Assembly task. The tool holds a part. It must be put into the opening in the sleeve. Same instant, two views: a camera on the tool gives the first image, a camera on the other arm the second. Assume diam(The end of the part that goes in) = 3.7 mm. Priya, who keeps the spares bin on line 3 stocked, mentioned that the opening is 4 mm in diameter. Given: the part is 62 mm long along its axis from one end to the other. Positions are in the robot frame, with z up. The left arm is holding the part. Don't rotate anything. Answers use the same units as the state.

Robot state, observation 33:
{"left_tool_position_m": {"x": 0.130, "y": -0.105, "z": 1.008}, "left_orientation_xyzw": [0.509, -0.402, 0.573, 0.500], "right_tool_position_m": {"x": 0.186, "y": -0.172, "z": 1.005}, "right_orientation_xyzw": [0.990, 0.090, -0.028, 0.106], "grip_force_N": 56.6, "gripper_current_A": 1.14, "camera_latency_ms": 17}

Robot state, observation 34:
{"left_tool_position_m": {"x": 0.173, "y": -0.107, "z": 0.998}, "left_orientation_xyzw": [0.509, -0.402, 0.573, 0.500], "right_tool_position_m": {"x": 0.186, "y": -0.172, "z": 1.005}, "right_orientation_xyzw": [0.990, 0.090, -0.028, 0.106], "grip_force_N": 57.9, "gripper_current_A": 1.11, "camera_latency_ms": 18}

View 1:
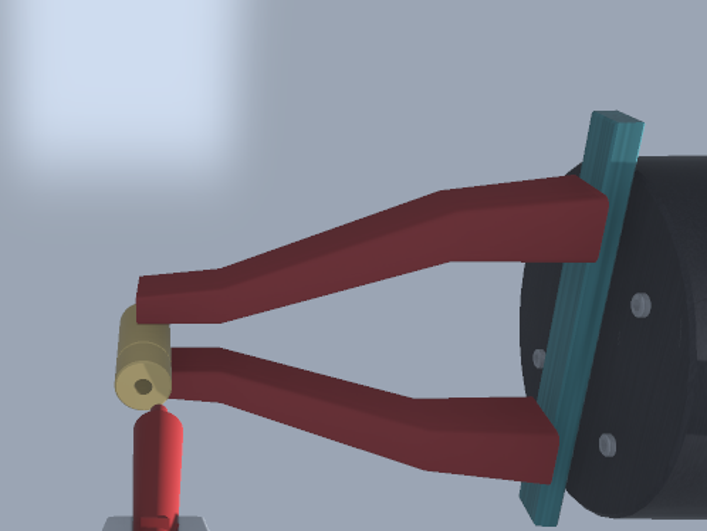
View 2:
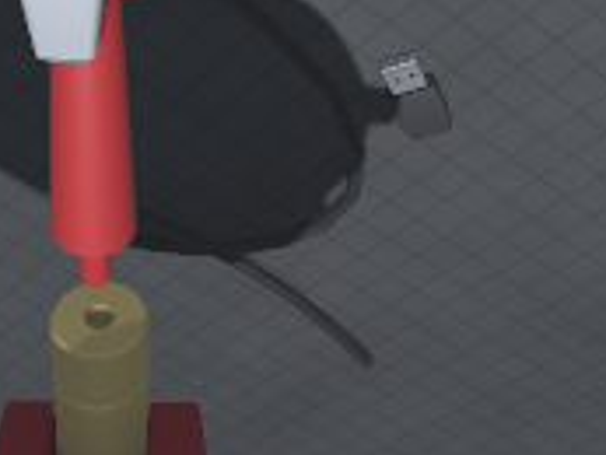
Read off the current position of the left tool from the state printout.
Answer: {"x": 0.173, "y": -0.107, "z": 0.998}

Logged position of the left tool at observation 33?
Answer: {"x": 0.130, "y": -0.105, "z": 1.008}
